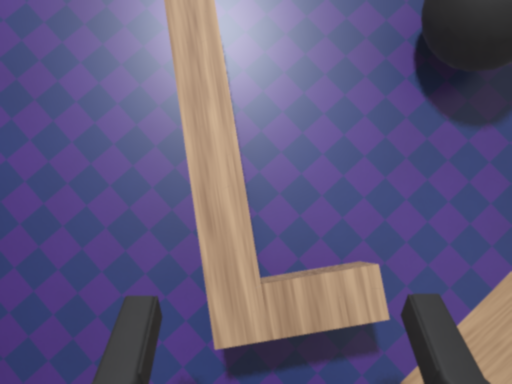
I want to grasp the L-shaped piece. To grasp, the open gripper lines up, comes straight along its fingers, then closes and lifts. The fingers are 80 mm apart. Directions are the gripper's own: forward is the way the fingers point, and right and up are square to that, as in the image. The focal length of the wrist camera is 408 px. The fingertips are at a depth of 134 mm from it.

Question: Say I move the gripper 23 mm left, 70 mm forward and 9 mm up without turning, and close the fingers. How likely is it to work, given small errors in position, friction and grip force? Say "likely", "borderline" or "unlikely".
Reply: likely

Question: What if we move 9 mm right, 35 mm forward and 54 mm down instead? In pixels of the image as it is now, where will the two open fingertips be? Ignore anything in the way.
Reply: (208, 314) and (375, 313)

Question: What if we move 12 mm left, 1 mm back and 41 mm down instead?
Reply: (144, 374) and (350, 372)

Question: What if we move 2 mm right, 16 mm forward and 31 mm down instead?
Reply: (182, 320) and (378, 318)

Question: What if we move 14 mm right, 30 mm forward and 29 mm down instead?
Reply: (215, 289) and (400, 288)
